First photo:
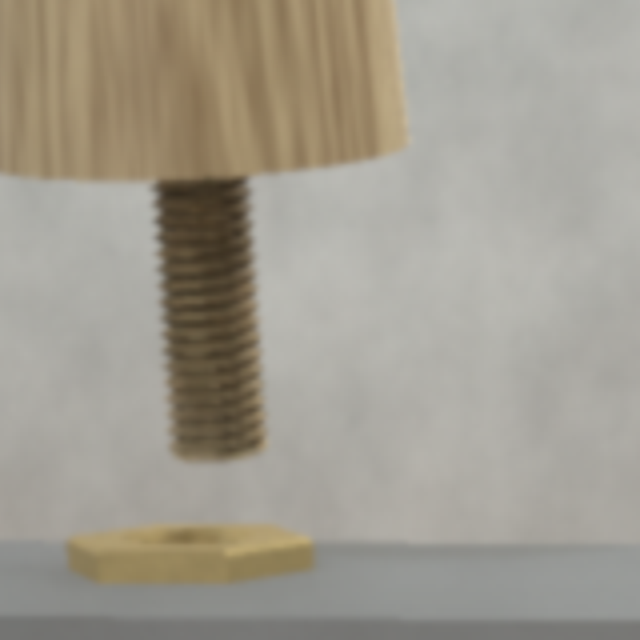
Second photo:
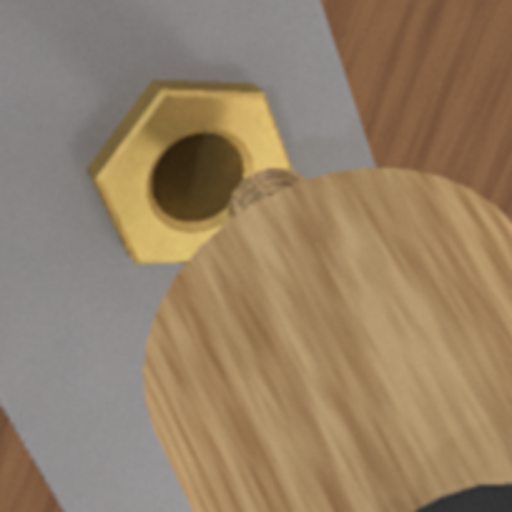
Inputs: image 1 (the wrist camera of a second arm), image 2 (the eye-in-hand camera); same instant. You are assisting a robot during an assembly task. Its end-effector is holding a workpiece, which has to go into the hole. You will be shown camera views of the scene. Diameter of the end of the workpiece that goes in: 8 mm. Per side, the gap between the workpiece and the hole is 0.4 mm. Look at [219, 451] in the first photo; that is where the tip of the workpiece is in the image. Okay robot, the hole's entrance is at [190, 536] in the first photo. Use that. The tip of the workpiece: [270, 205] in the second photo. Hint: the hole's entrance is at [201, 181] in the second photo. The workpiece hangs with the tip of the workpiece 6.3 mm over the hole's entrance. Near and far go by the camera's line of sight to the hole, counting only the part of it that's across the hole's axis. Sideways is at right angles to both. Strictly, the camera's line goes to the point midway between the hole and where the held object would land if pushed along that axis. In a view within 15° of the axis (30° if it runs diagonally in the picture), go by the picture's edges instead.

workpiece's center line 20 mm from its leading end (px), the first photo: [202, 200]
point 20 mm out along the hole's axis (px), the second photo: [295, 284]
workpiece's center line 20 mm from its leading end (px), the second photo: [336, 326]
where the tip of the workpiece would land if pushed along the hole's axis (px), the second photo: [242, 175]
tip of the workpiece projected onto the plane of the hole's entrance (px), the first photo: [219, 530]

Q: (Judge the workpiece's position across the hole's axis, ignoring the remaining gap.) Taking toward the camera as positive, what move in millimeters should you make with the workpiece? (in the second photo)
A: 2.5 mm

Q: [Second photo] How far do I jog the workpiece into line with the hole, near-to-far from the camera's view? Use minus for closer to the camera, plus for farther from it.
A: -2.5 mm

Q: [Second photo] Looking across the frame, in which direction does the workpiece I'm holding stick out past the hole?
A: To the right.

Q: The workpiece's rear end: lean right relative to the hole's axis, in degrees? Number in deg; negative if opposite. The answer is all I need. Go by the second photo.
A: -8.4

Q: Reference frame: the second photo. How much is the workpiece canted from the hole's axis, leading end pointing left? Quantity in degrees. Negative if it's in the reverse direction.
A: -8.4
